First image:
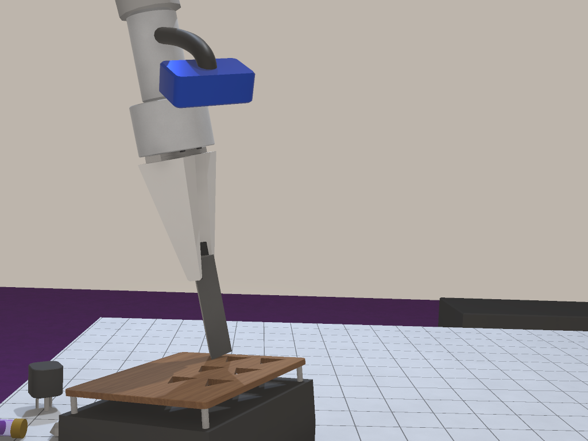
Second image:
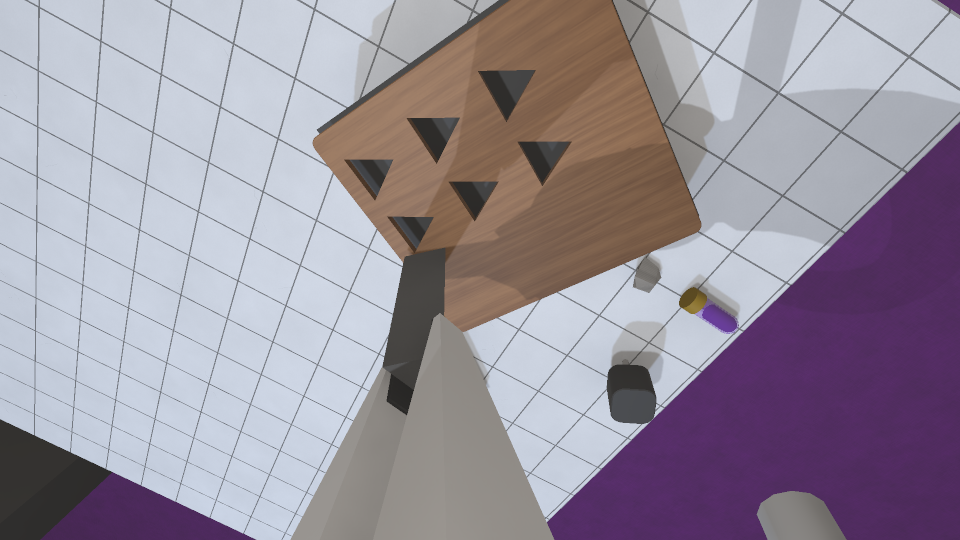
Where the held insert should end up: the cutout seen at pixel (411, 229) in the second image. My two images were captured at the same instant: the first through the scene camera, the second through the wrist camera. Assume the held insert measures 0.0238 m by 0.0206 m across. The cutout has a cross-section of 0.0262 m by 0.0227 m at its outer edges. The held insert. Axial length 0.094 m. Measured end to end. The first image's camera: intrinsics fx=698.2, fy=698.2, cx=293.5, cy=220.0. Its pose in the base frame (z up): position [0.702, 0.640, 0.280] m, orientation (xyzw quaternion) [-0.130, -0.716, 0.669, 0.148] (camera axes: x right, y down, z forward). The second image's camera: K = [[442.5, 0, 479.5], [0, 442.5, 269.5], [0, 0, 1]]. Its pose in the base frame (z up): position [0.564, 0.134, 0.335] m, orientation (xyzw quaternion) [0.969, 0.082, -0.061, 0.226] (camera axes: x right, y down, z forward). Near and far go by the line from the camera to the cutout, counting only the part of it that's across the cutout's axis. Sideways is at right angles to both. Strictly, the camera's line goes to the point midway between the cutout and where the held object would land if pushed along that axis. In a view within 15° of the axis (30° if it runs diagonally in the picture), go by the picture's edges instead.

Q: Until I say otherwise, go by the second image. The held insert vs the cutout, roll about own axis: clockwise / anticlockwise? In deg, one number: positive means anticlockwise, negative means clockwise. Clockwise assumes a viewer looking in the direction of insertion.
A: 11
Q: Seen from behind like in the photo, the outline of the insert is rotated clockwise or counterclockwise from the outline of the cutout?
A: counterclockwise
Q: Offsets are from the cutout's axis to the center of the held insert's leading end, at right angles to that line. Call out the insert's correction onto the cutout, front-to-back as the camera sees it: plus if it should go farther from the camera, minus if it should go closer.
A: -14 mm
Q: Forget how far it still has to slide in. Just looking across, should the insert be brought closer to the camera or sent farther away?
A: closer
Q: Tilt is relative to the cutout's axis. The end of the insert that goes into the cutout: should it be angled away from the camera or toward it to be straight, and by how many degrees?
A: Toward the camera, 7°
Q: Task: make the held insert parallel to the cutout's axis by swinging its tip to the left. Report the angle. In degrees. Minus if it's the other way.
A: -7
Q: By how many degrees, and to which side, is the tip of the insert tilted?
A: 7° to the left
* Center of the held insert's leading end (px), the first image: [217, 354]
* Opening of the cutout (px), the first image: [234, 358]
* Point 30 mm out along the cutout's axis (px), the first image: [232, 326]
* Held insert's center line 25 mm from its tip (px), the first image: [212, 329]
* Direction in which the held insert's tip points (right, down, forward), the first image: [0.17, 0.98, 0.13]
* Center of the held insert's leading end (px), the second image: [428, 262]
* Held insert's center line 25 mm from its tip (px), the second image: [426, 284]
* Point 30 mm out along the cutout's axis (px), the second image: [398, 256]
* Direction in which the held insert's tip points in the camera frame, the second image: [-0.06, -0.47, 0.88]
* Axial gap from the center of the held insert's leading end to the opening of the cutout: 2 mm
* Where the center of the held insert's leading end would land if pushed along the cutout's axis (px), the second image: [429, 260]
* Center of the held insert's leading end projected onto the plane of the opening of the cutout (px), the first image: [217, 357]
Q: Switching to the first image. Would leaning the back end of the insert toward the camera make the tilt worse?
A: Yes
